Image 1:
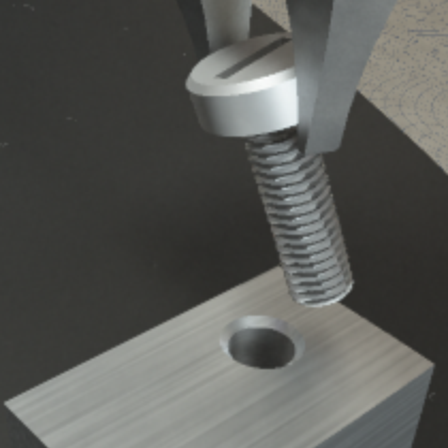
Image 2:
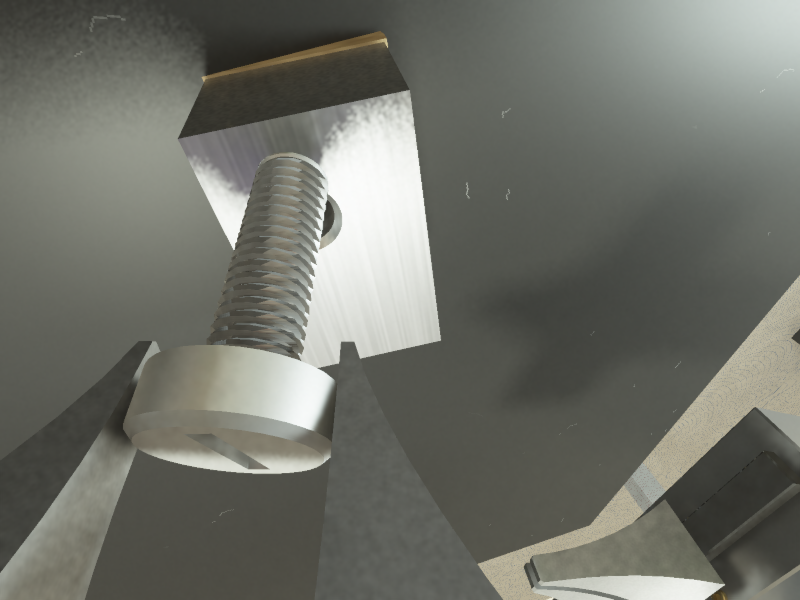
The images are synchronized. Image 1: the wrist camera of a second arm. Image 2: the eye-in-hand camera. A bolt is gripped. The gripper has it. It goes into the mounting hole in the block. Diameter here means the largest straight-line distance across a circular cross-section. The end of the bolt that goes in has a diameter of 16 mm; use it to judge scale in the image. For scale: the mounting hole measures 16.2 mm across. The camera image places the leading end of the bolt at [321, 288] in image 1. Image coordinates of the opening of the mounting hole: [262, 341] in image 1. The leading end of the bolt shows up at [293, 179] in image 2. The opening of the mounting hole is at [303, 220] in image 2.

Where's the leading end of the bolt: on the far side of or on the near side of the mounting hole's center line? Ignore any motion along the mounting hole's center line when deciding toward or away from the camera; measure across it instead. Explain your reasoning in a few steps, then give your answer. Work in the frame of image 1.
Image 1: tip at [321, 288], mounting hole at [262, 341]
Image 2: tip at [293, 179], mounting hole at [303, 220]
Let g be the gap along the axis, d the offset away from image 1's camera, and s the offset to the right in image 1
s ≈ 12.5 mm
In image 1 it looks 14.0 mm out along the axis: 0.79 g + 0.61 d - 0.02 s = 14.0
In image 2 it looks -8.9 mm out along the axis: 0.54 g - 0.48 d - 0.69 s = -8.9
Solving: g = 9.4 mm, d = 11.2 mm
Final answer: Far side
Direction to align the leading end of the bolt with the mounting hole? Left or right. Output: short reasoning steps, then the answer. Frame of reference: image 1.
Tip at [321, 288], mounting hole at [262, 341]
Gap along the axis ≈ 9.5 mm
Pushed straight in, it lands at [317, 320]
Its miss has a component of 51.9 px right
Scale that way ≈ 4.16 px/mm
Offset = 51.9 / 4.16 = 12.5 mm
Final answer: Left
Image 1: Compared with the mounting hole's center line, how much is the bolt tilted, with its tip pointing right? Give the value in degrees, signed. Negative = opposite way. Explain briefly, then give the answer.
Tip at [321, 288]
50 mm back along its center line: [266, 94]
If it were straight, that would be at [342, 88]
The difference has a component of 75.8 px left
At about 4.86 px/mm, that's 75.8 / 4.86 = 15.6 mm
Its tail end leans asin(15.6 / 50) = 18° that way, so its tip points right
Final answer: 18
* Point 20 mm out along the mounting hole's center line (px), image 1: [268, 269]
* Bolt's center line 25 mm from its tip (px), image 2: [272, 271]
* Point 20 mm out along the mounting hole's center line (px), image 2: [304, 268]
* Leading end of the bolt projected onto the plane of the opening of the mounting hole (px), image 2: [293, 159]
